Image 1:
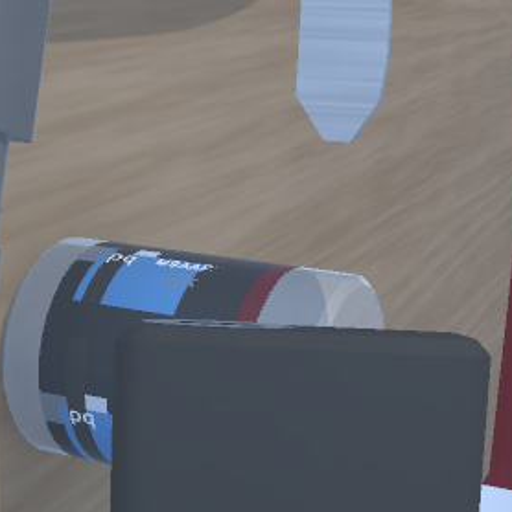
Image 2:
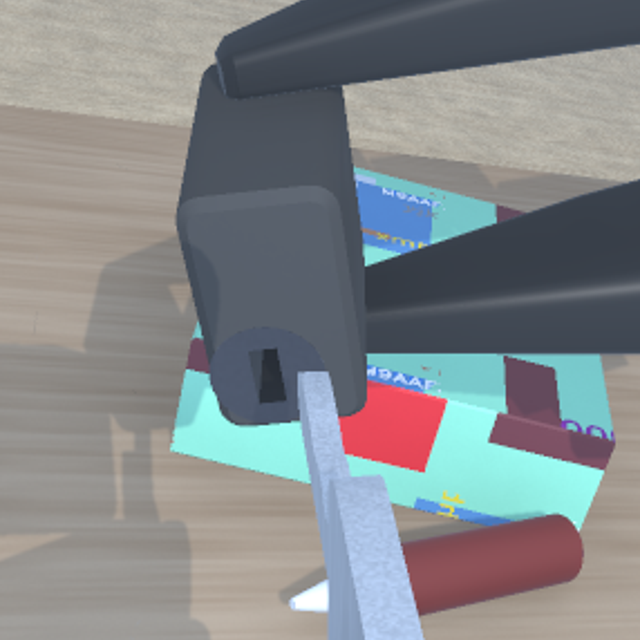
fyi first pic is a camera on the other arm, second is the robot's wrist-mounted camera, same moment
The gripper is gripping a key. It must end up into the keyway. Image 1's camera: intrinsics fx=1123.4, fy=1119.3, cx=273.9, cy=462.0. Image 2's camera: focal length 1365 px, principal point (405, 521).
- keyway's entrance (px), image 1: (218, 324)
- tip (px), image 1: (338, 141)
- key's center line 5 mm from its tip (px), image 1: (343, 69)
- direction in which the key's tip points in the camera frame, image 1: [-0.05, 0.96, 0.29]
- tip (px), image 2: (310, 380)
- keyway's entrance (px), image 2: (267, 376)
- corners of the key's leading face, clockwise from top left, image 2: (297, 372), (324, 370), (324, 387), (297, 389)
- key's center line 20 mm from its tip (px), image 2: (337, 515)
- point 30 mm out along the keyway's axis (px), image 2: (253, 572)
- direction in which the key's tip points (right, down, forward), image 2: [-0.16, -0.64, 0.76]
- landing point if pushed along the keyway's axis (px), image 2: (313, 299)
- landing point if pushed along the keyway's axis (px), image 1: (329, 332)

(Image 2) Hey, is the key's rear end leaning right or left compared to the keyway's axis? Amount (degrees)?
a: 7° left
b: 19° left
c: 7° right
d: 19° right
c

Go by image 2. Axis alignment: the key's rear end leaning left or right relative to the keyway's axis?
right

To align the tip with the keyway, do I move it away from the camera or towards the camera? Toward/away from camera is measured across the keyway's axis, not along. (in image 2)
away

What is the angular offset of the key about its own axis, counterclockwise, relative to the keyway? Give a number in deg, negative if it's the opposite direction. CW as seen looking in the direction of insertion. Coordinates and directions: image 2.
-8

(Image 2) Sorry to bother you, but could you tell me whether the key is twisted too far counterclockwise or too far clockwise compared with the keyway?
Clockwise

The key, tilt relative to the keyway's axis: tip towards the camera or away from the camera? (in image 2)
away

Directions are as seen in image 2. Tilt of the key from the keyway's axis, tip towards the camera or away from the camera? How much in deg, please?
2° away

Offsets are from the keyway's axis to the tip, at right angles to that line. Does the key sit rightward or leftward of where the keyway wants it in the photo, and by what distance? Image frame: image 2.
Rightward, 4.3 mm
